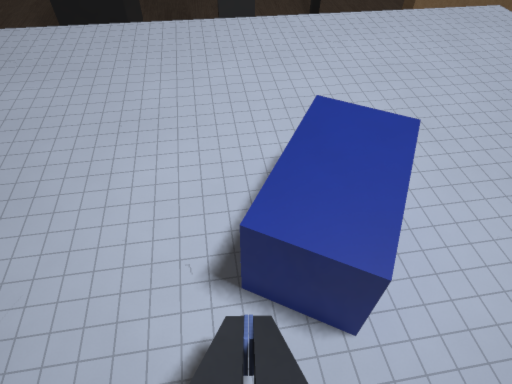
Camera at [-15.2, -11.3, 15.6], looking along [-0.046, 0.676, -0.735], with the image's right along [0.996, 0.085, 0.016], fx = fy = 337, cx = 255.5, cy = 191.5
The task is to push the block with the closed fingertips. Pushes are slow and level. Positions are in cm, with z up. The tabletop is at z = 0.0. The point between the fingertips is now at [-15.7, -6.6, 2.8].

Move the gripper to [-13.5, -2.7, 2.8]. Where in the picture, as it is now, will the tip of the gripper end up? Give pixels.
[305, 246]

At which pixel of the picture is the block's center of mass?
[334, 201]

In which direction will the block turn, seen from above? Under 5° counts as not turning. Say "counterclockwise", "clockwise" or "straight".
straight
